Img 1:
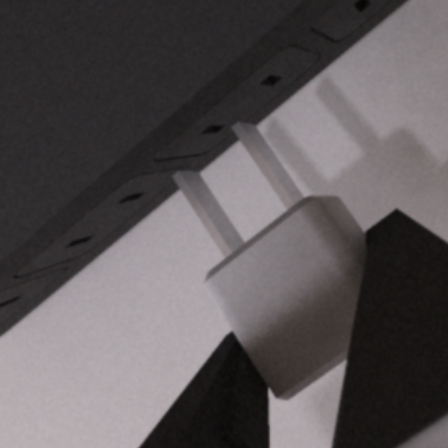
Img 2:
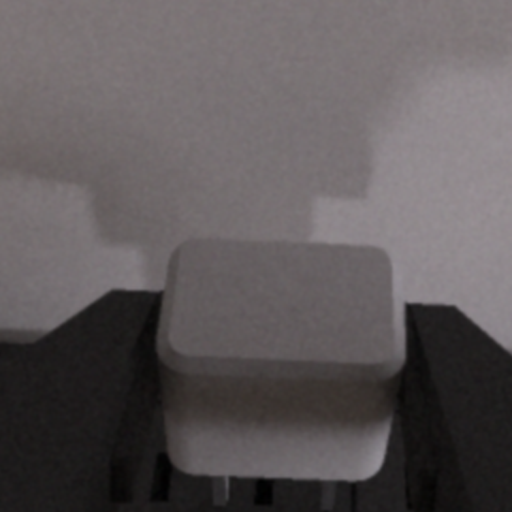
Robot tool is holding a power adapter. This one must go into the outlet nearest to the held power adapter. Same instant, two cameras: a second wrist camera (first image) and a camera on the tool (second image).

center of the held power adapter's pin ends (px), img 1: [212, 148]
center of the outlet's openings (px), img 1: [242, 105]
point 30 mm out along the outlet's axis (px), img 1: [353, 253]
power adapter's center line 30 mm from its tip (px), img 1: [316, 304]
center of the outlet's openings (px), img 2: [213, 478]
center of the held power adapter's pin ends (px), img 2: [274, 483]
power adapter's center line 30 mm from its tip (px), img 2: [281, 350]
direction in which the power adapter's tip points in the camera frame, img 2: [-0.07, 0.68, 0.73]
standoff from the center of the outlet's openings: 3 mm
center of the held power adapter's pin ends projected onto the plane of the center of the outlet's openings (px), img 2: [274, 496]
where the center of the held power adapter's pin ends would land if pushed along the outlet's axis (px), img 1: [202, 134]
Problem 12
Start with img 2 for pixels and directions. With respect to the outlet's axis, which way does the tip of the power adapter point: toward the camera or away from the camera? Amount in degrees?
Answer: away, 7°
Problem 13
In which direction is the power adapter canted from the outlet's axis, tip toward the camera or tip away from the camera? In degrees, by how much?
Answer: away, 7°
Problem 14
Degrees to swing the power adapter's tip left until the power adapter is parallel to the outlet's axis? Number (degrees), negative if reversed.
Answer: 0
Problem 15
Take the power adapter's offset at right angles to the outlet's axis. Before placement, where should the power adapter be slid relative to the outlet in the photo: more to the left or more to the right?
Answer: It should be slid more to the left.
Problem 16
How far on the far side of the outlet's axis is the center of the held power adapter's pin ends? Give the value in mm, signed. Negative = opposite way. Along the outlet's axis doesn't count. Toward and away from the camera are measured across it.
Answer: -3
